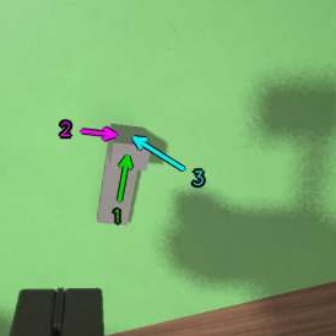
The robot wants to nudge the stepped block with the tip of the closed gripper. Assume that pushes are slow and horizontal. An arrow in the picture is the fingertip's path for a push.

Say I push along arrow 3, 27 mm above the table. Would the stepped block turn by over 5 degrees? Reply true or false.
true
